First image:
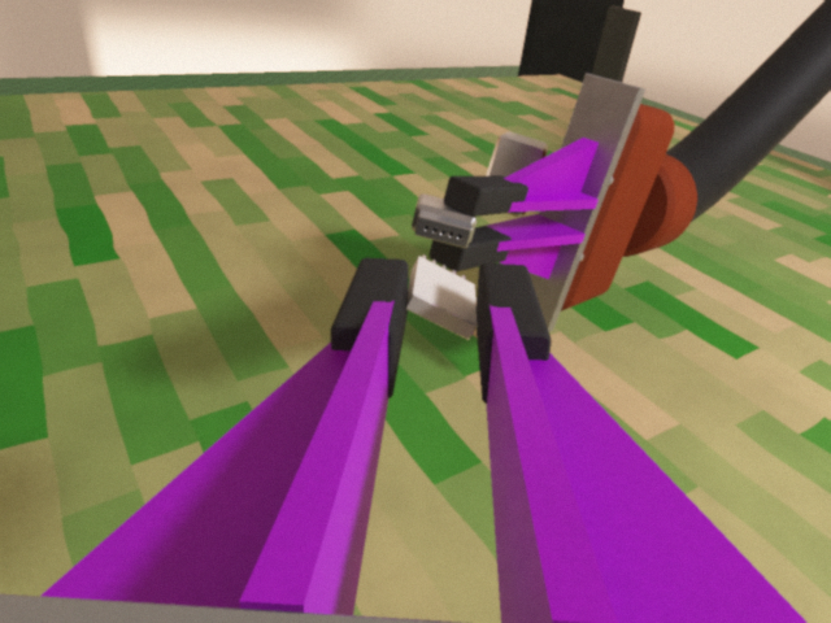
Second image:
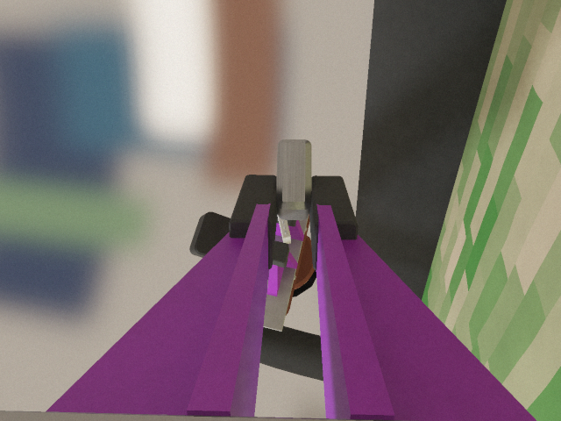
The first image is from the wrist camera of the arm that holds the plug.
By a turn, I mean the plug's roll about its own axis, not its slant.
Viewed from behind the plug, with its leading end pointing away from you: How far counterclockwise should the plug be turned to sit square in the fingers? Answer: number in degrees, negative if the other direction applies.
26
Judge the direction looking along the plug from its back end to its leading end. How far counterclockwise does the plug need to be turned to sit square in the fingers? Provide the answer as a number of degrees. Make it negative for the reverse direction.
26
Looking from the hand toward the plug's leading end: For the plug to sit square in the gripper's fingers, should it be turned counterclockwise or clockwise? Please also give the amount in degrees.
26° counterclockwise
